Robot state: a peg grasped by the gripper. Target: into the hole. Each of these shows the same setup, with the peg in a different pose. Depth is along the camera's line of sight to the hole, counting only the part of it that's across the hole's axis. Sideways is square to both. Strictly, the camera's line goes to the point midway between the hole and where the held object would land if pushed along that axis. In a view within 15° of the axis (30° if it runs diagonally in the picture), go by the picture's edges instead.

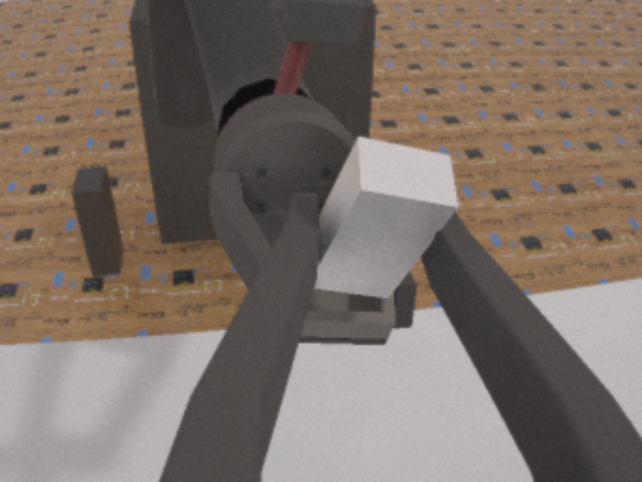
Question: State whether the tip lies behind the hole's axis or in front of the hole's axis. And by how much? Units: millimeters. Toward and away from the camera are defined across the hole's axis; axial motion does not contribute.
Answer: in front, 2.5 mm
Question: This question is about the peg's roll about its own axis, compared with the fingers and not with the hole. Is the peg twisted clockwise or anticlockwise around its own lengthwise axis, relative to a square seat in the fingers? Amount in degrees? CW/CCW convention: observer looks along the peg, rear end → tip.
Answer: anticlockwise, 0.7 deg
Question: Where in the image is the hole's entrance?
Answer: (342, 285)
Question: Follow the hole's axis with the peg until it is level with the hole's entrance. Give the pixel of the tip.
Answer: (342, 292)
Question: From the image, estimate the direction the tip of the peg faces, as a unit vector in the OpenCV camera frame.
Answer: [-0.24, 0.57, 0.79]

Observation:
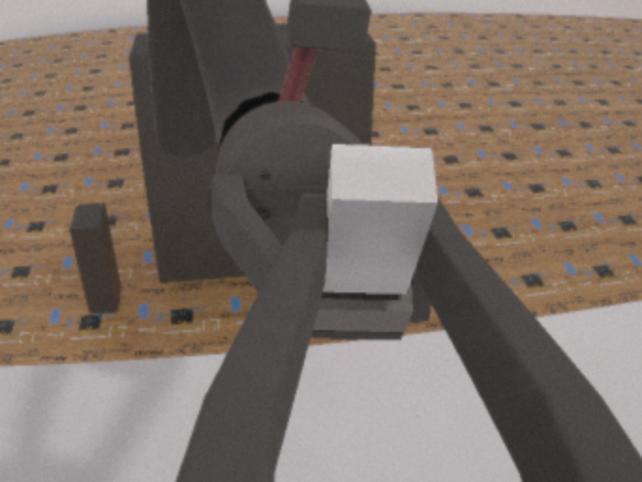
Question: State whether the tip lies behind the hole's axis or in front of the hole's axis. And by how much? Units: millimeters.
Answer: behind, 0.6 mm
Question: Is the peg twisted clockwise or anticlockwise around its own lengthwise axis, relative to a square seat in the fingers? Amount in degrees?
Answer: 0.0 deg
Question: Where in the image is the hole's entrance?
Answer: (355, 272)
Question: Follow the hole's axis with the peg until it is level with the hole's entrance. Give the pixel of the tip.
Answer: (363, 272)
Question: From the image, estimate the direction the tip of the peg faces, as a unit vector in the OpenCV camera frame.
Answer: [-0.01, 0.56, 0.83]

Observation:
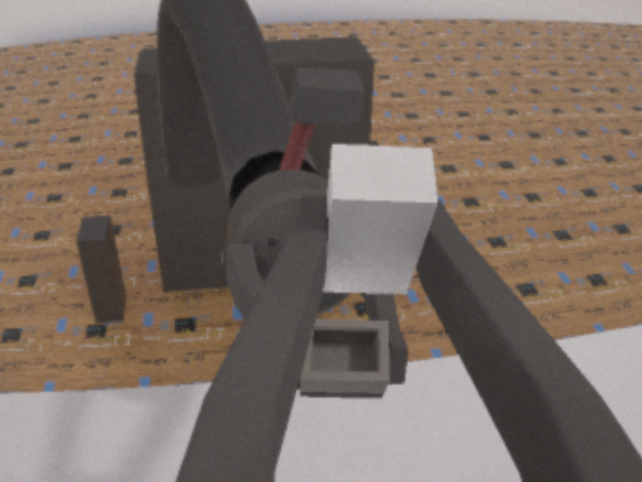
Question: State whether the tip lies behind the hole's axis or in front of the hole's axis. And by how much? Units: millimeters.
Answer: 0.0 mm
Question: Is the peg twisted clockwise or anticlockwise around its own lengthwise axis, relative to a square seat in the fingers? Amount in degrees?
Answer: 0.0 deg
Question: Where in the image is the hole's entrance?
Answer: (345, 349)
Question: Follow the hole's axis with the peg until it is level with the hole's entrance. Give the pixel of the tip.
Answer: (345, 349)
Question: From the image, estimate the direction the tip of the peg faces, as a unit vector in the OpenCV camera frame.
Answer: [-0.01, 0.56, 0.83]

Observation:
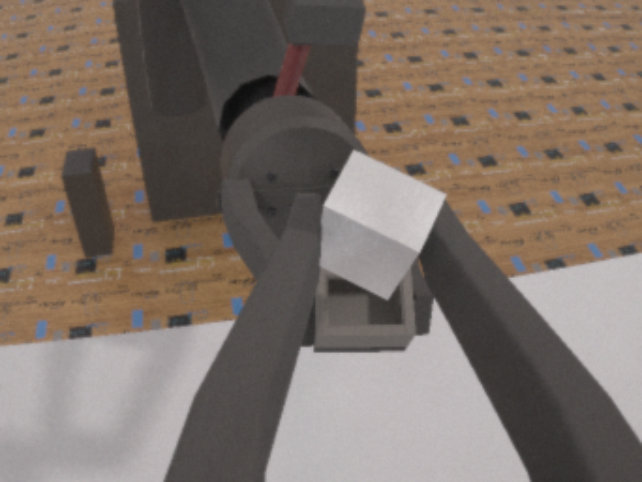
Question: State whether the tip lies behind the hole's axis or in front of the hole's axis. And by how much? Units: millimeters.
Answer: behind, 1.5 mm
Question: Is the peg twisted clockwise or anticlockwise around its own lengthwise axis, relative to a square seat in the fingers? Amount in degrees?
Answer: clockwise, 25.4 deg
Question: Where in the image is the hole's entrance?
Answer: (364, 300)
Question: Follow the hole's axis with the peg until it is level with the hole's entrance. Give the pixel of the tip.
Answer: (352, 292)
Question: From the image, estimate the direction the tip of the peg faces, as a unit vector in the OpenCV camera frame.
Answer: [-0.02, 0.36, 0.93]

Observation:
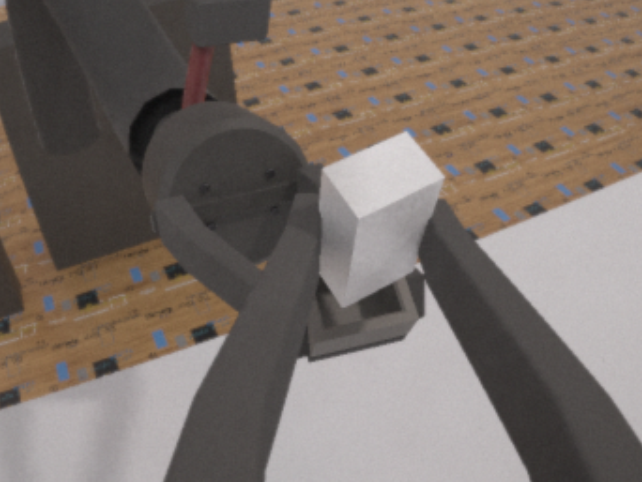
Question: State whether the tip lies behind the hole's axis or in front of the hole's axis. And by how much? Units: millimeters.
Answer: behind, 3.0 mm
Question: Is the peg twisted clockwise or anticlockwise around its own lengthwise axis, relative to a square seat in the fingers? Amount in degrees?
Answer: anticlockwise, 31.3 deg
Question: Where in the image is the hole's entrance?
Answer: (357, 293)
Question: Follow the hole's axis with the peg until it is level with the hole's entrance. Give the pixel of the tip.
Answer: (357, 284)
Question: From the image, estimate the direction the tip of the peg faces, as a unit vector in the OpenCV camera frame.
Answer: [-0.01, 0.56, 0.83]

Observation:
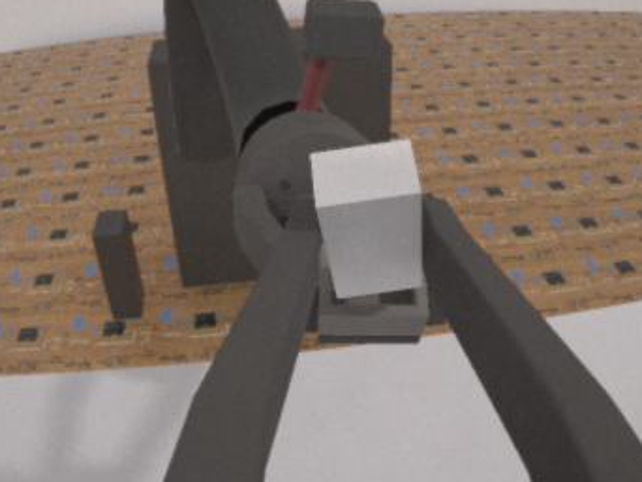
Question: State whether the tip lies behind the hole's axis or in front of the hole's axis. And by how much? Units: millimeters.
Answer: in front, 2.0 mm
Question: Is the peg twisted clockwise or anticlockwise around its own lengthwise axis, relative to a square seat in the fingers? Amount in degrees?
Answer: anticlockwise, 5.5 deg
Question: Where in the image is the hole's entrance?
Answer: (373, 279)
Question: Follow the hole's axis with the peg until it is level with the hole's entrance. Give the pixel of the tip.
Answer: (373, 284)
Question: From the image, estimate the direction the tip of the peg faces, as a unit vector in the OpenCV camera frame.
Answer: [0.17, 0.56, 0.81]

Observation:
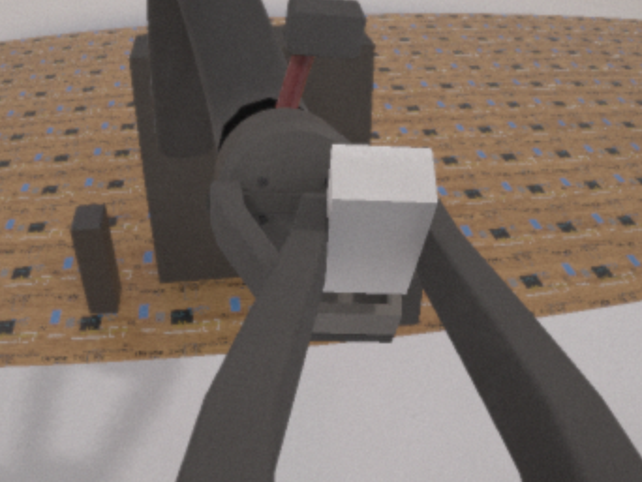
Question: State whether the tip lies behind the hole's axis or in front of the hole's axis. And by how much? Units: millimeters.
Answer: in front, 1.7 mm
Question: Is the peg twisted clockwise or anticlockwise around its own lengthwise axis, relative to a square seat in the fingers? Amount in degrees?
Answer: 0.0 deg
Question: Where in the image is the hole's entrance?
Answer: (347, 277)
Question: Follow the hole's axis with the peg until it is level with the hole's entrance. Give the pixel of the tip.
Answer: (360, 284)
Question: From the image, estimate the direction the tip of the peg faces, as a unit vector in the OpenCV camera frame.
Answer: [-0.01, 0.56, 0.83]

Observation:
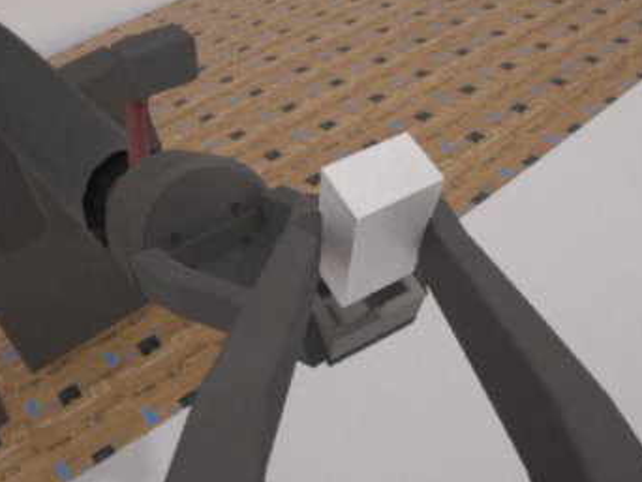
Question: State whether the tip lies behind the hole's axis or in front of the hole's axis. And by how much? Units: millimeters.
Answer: in front, 0.1 mm
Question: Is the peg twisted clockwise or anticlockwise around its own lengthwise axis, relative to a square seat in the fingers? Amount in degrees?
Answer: anticlockwise, 30.5 deg
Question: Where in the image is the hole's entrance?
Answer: (360, 285)
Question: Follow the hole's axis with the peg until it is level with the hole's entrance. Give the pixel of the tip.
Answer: (360, 285)
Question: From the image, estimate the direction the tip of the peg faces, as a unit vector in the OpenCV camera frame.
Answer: [-0.01, 0.55, 0.83]
